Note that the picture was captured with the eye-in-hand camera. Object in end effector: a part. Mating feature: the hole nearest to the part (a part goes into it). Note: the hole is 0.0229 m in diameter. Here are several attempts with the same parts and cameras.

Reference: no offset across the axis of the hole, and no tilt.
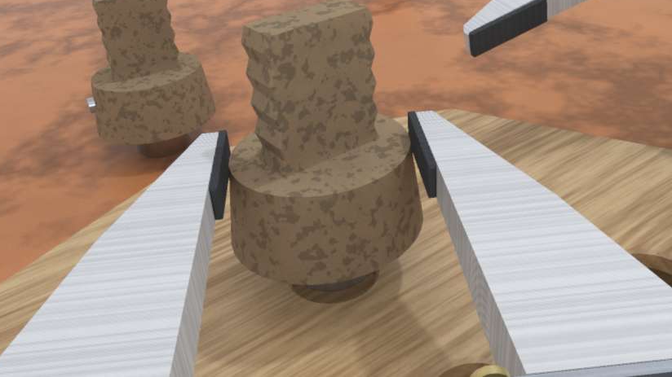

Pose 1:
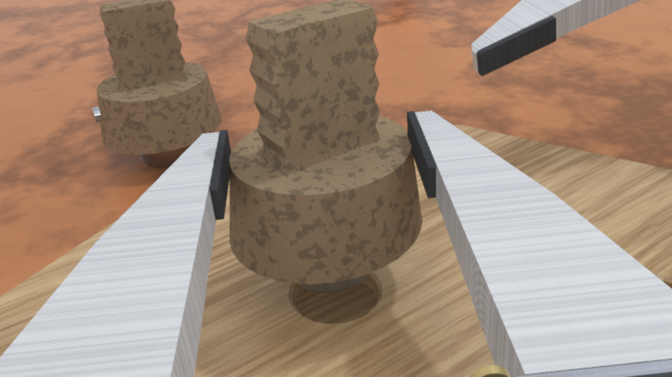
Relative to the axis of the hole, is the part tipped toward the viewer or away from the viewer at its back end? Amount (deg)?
Away, 1°
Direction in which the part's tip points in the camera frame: [0.05, 0.87, 0.48]

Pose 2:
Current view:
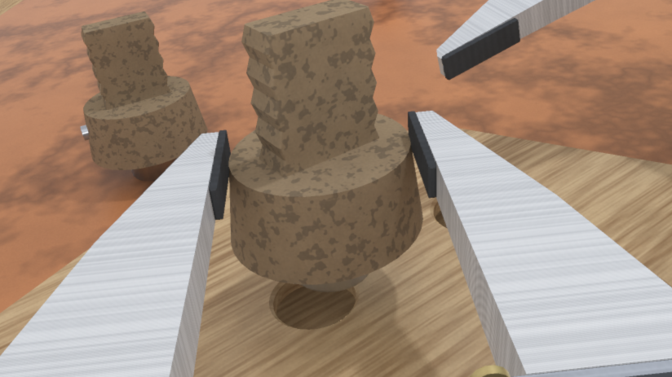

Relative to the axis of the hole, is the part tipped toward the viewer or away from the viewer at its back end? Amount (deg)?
0°
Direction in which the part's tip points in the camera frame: [0.08, 0.87, 0.50]

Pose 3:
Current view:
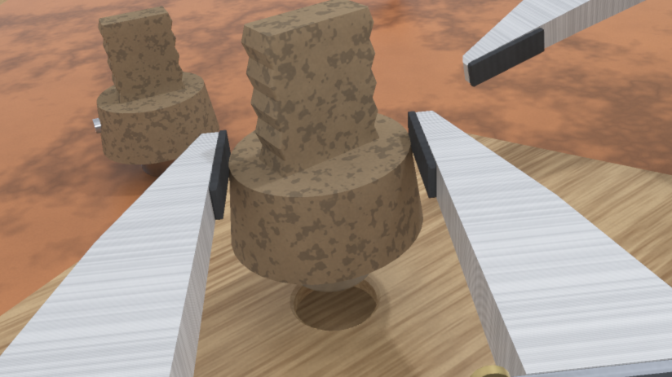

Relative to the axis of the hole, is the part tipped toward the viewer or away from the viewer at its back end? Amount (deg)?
0°
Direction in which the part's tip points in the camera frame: [0.08, 0.86, 0.50]

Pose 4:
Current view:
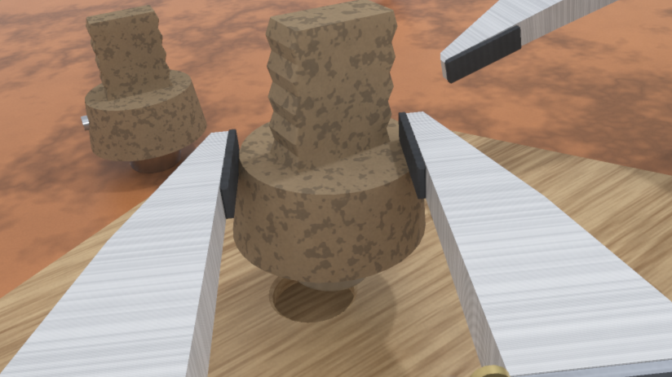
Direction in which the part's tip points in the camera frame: [-0.01, 0.87, 0.50]
